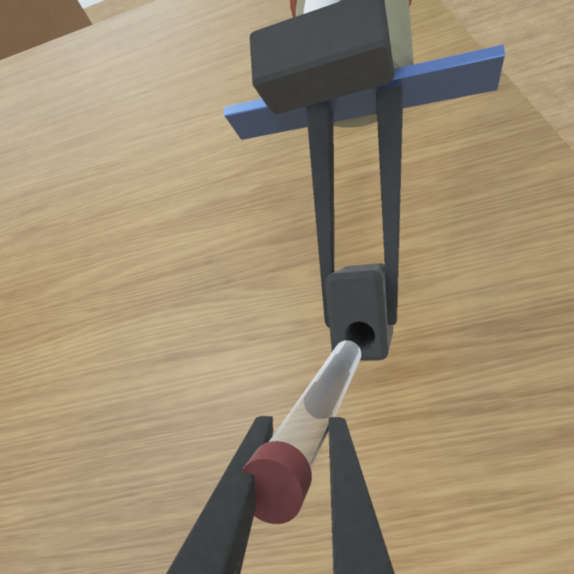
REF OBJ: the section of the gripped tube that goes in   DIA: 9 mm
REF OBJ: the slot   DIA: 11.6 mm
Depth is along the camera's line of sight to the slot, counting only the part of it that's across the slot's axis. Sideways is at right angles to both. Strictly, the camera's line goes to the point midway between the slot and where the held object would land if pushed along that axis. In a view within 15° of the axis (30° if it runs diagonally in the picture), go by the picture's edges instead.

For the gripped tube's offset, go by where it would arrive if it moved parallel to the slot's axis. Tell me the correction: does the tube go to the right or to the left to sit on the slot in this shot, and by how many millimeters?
To the right, 1 millimeter
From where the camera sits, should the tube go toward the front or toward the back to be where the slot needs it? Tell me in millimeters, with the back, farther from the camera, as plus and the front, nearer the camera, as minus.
-1 mm
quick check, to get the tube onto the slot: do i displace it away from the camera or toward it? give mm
toward the camera, 1 mm
